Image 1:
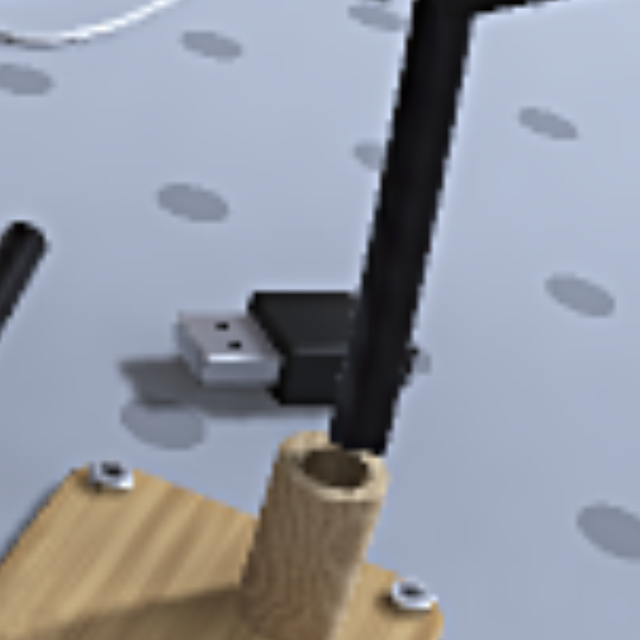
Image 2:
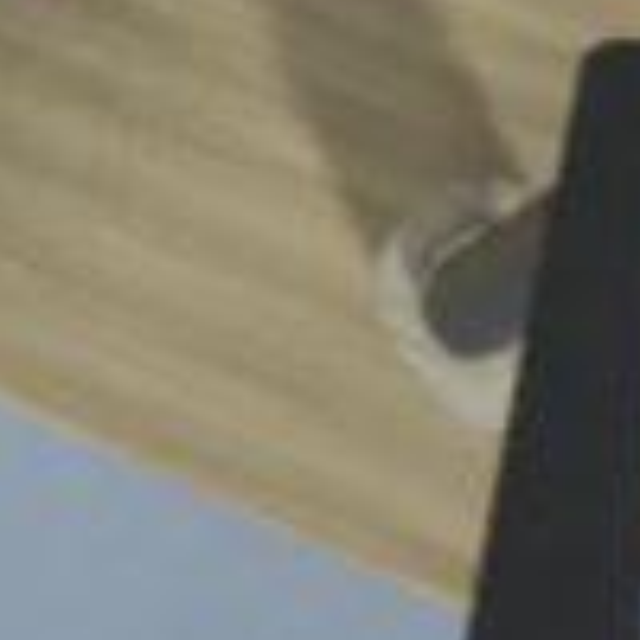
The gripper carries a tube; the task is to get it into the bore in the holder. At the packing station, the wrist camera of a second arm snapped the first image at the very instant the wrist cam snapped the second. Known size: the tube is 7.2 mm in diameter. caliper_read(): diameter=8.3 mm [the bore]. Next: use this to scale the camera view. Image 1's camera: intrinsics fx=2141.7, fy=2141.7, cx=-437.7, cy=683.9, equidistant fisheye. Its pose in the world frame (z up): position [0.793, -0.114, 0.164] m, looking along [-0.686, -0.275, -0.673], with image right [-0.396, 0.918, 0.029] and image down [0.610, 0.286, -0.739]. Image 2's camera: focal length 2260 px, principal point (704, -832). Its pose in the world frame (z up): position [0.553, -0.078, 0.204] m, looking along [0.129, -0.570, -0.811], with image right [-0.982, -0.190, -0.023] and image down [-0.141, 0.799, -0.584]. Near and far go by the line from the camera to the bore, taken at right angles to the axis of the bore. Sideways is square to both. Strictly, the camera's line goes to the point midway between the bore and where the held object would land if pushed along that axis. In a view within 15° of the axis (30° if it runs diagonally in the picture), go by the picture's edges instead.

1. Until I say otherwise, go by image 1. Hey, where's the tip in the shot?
(356, 445)

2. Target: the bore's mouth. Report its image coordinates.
(333, 465)

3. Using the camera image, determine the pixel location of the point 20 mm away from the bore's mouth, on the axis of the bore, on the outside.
(375, 322)

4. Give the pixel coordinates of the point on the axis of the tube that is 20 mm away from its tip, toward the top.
(392, 279)

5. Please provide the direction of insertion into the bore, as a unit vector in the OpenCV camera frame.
[-0.03, 0.74, 0.67]

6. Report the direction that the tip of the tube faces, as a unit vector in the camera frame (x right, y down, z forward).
[-0.11, 0.92, 0.38]

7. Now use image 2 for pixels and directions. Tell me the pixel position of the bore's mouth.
(474, 279)

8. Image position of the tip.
(473, 303)

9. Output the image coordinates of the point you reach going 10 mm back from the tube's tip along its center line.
(511, 280)

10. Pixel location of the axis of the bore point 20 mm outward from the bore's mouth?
(441, 222)

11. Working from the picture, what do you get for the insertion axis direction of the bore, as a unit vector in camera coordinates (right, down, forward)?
[0.02, 0.58, 0.81]

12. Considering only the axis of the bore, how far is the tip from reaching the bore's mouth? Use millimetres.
3 mm

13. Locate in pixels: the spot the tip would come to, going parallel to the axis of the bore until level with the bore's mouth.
(478, 311)

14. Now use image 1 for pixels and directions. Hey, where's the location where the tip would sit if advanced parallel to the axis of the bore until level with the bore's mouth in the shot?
(350, 466)

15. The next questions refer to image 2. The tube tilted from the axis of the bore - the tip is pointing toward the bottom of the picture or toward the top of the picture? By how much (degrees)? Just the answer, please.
1° up

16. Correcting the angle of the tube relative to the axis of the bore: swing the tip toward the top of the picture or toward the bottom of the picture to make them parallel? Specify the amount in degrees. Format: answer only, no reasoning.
1° down

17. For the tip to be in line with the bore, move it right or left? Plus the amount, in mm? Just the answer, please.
0 mm

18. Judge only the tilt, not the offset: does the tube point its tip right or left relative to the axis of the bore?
Left

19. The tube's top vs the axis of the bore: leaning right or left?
Right

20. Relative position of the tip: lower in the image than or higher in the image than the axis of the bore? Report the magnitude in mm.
2 mm lower

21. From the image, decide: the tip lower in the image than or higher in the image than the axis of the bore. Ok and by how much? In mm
2 mm lower
